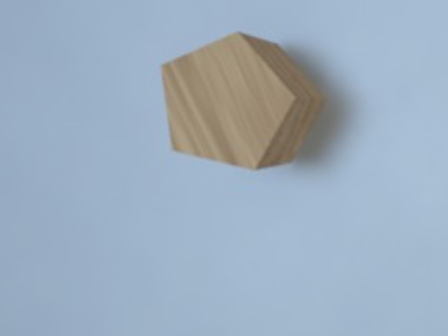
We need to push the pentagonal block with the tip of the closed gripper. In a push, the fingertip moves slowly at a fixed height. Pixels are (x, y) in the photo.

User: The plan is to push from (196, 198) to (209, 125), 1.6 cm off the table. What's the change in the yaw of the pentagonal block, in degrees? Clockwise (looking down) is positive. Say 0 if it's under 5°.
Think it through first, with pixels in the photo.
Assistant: In the photo, it goes mostly up.
The center of mass is at (246, 104).
The push's line passes left of the center of mass.
Pushing up, left of the center of mass, turns it clockwise.
Answer: 12
